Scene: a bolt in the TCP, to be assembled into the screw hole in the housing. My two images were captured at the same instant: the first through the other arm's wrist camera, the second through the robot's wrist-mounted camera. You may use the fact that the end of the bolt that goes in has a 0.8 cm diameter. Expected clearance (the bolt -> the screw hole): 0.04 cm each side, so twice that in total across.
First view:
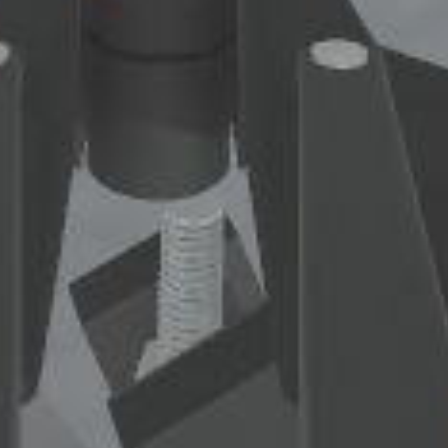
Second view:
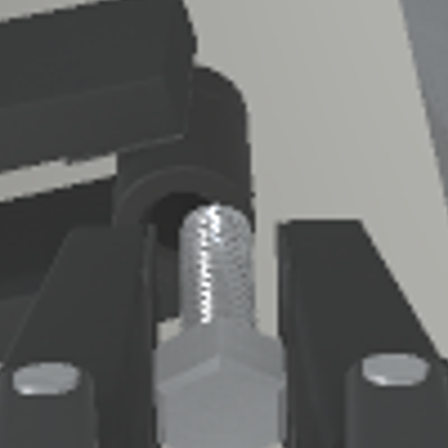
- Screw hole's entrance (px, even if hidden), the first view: (157, 161)
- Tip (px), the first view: (193, 203)
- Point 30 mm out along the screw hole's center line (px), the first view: (152, 402)
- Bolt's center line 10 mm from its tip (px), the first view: (191, 280)
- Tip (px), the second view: (215, 231)
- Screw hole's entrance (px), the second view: (183, 226)
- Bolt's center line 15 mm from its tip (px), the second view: (218, 325)
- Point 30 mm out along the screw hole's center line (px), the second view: (183, 419)
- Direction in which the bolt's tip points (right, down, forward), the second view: [-0.01, -0.42, 0.91]
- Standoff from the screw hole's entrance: 8 mm
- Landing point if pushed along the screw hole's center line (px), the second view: (214, 186)
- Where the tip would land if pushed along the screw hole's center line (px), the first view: (194, 139)
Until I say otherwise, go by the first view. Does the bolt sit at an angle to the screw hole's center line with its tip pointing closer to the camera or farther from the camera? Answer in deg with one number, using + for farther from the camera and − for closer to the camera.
0
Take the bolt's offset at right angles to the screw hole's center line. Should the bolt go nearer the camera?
Yes
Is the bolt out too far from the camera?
Yes
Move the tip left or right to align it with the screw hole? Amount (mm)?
4 mm left
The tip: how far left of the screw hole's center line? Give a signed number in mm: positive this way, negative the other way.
-4
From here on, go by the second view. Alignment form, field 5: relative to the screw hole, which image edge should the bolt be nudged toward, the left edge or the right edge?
Left edge
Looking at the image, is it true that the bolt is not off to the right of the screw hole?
No
